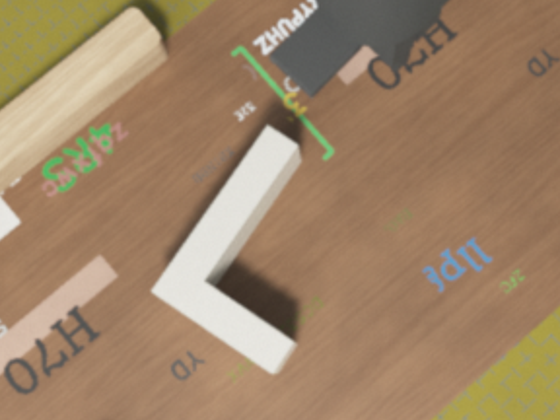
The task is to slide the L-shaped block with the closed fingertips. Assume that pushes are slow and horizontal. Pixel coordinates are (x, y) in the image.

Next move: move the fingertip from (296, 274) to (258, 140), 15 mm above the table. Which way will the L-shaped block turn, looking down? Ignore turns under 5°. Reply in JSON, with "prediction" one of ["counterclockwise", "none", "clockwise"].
{"prediction": "counterclockwise"}
